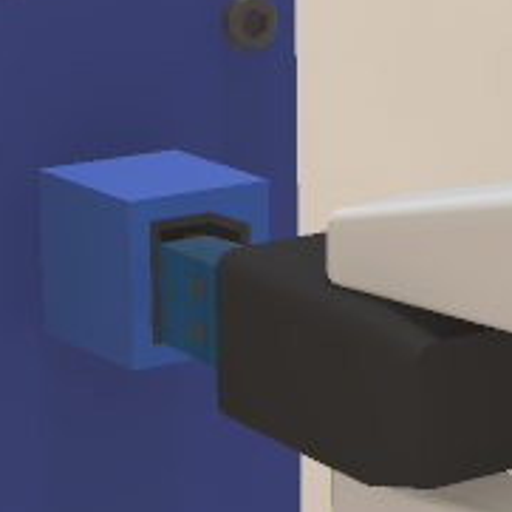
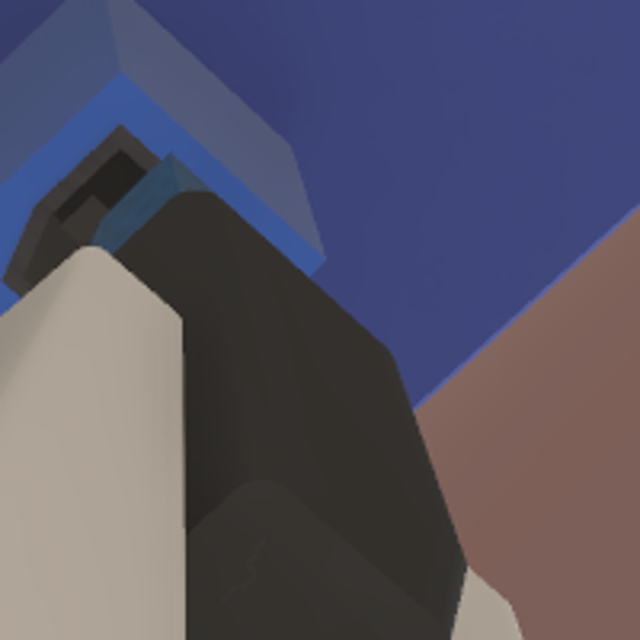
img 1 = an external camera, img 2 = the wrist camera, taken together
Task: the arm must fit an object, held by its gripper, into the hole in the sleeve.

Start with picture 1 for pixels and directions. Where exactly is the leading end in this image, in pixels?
(199, 285)

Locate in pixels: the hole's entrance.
(201, 274)

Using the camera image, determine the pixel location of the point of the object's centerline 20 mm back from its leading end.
(341, 347)

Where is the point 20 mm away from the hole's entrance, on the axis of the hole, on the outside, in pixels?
(344, 328)

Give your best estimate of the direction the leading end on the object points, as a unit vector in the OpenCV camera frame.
[-0.62, -0.24, 0.75]

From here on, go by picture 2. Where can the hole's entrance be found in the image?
(125, 260)

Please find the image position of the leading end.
(175, 260)

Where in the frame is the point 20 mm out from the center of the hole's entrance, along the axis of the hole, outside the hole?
(161, 455)

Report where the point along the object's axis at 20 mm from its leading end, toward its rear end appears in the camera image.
(218, 448)

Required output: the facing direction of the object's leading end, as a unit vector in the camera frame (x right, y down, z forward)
[-0.09, -0.36, 0.93]

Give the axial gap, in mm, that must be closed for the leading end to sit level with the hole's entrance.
3.7 mm

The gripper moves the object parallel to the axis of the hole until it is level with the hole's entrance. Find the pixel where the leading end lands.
(168, 228)

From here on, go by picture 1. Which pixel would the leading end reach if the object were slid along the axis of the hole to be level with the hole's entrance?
(174, 275)

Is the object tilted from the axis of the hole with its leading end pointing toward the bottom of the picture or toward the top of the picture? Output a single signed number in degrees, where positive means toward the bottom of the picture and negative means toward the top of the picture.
-1

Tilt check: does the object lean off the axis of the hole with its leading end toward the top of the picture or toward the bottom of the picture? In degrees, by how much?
1° up

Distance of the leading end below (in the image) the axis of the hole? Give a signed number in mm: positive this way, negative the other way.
0.9

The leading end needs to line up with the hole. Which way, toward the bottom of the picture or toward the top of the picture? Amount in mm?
0.9 mm up

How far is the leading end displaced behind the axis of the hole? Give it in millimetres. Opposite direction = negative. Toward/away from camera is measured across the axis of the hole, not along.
-2.4

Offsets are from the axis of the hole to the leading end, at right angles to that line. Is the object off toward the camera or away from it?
toward

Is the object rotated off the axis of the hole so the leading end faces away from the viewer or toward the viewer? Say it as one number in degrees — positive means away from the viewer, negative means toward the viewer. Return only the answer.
0

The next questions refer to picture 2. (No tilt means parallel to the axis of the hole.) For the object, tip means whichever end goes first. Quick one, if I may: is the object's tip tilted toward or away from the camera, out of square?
Away

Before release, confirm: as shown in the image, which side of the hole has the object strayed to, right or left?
Right
